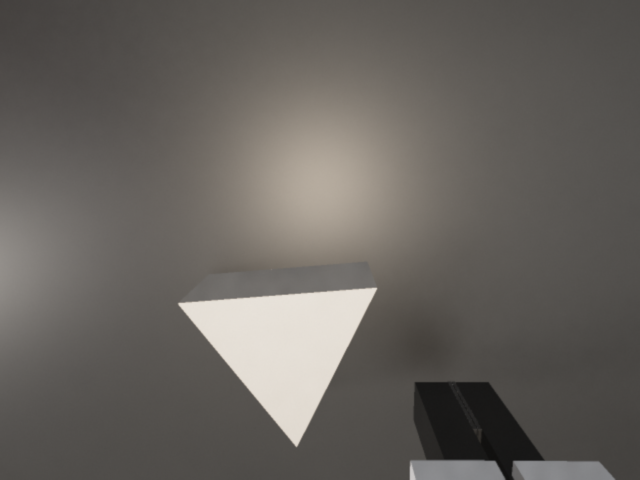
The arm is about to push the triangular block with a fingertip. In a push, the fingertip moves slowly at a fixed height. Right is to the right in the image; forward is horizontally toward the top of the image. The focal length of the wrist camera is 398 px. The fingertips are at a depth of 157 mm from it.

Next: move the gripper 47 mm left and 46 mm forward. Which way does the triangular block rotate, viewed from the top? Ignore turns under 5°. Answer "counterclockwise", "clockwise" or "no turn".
counterclockwise

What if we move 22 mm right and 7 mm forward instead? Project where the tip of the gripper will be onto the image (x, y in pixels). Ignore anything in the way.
(507, 384)

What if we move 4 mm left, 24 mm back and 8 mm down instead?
(430, 441)
